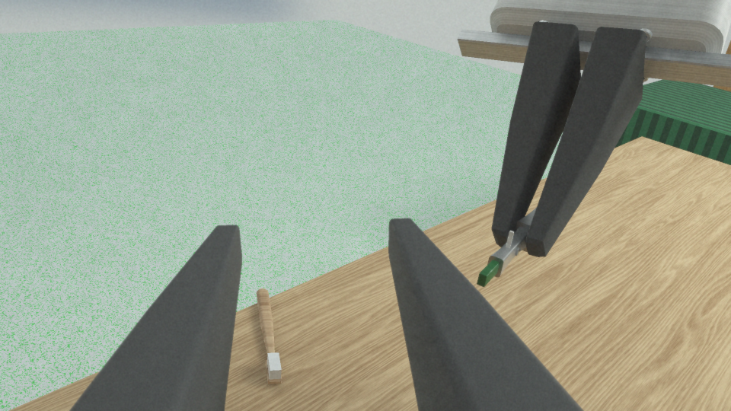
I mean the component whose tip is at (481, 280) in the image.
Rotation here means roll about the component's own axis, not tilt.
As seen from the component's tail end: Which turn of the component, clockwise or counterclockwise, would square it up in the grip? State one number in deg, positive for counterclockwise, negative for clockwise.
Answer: -7
